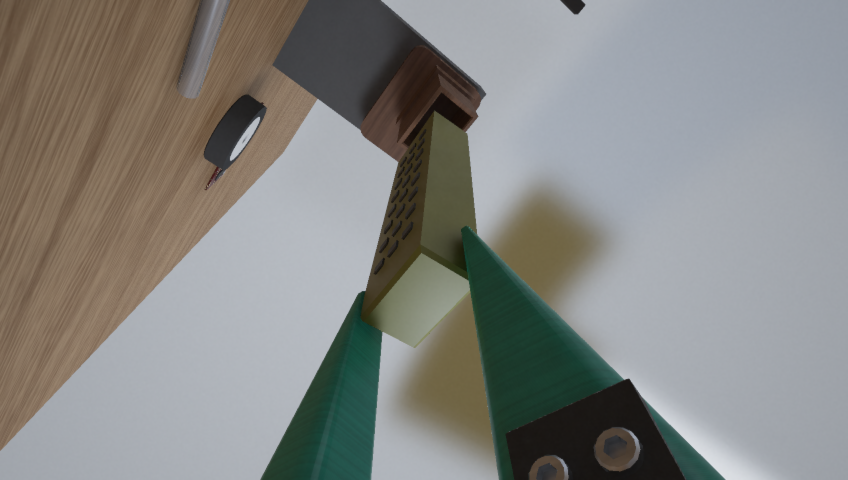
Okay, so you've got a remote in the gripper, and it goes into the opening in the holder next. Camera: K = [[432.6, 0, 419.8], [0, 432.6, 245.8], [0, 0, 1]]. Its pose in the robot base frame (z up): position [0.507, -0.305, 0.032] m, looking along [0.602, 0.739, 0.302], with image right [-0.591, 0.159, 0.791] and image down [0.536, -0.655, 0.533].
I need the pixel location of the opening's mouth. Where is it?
[437, 130]
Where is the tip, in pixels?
[432, 147]
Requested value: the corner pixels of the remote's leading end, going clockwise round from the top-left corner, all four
[435, 113], [463, 133], [429, 178], [401, 160]
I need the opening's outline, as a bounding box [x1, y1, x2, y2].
[403, 92, 471, 165]
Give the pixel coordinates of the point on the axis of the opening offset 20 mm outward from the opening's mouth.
[438, 140]
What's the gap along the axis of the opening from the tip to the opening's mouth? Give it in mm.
Can't tell exactly from nearly end-on: about 14 to 39 mm. A look from the side would help.
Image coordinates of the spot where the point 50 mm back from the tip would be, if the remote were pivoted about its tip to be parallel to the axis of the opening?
[435, 183]
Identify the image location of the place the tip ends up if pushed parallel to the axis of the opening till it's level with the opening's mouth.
[431, 135]
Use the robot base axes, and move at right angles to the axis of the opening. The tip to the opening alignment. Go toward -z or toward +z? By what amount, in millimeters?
+z, 0.7 mm
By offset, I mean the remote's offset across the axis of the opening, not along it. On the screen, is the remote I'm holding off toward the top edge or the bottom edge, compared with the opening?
bottom
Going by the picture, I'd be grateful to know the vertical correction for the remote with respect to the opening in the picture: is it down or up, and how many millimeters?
Up, 2.9 mm
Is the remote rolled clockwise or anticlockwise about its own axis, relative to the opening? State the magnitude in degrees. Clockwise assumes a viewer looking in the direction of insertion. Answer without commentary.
anticlockwise, 4°
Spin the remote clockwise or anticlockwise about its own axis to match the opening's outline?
clockwise
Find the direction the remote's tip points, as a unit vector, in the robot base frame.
[0.17, 0.99, 0.00]
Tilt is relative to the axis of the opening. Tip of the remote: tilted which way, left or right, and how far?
3° to the right
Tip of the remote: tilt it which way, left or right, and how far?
3° to the left
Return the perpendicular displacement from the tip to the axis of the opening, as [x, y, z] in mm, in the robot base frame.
[-4.1, 1.1, 0.7]
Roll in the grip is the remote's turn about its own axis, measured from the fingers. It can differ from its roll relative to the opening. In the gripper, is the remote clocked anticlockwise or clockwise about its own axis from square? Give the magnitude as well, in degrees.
anticlockwise, 20°
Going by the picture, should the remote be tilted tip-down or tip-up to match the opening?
tip-down
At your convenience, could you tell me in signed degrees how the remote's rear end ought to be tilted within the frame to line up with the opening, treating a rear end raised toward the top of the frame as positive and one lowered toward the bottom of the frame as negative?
+4°
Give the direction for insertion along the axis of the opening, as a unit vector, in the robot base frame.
[0.26, 0.97, 0.00]
